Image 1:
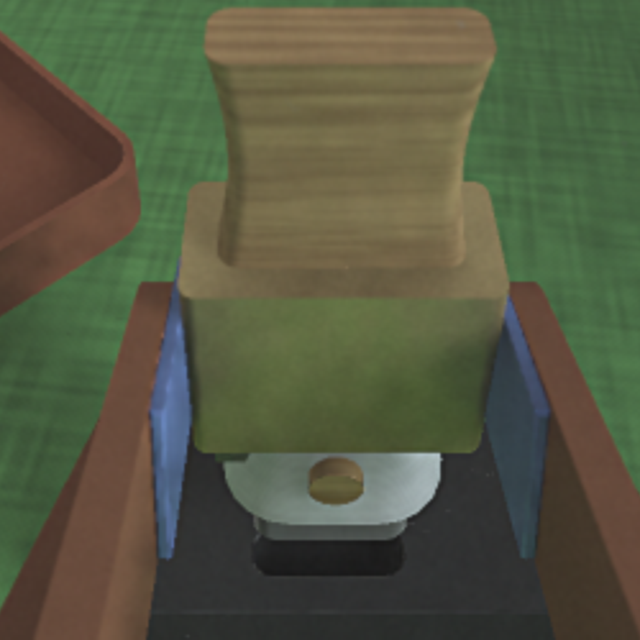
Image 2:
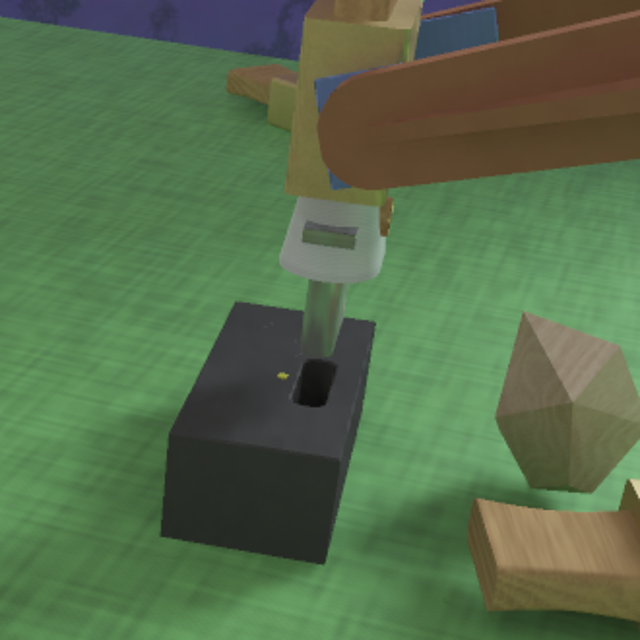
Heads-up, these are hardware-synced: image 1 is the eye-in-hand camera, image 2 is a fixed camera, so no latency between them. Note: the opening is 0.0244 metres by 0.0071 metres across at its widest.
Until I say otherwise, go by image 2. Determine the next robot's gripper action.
It's lined up and straight, so guide it straight in.
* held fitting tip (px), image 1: (329, 519)
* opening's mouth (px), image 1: (328, 551)
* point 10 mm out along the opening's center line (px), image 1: (329, 519)
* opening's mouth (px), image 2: (314, 381)
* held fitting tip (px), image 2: (321, 335)
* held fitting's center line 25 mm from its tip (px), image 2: (337, 217)
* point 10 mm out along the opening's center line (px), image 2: (320, 337)
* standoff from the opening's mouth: 10.4 mm
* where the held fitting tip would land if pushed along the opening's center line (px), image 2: (315, 382)
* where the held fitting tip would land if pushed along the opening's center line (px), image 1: (328, 552)
